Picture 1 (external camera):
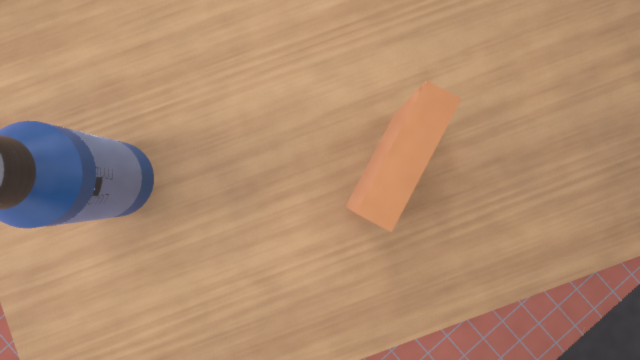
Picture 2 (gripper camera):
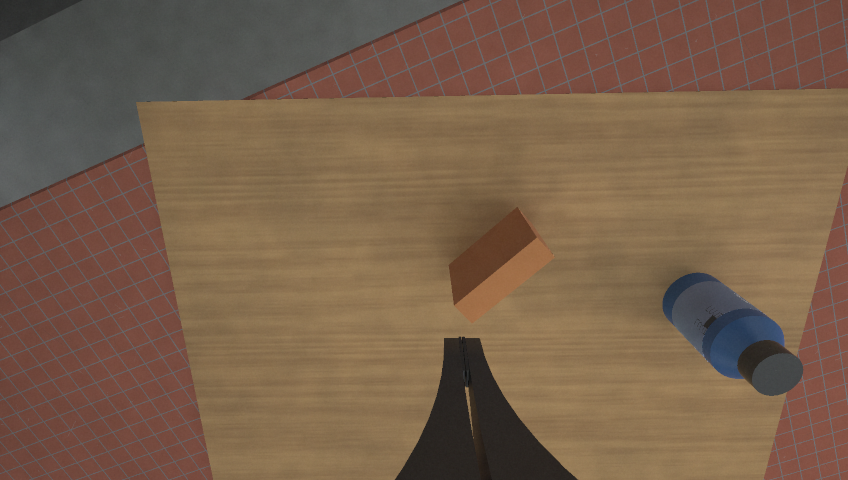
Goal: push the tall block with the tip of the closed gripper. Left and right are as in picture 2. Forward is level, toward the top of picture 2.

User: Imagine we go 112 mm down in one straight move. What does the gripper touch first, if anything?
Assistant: Nothing
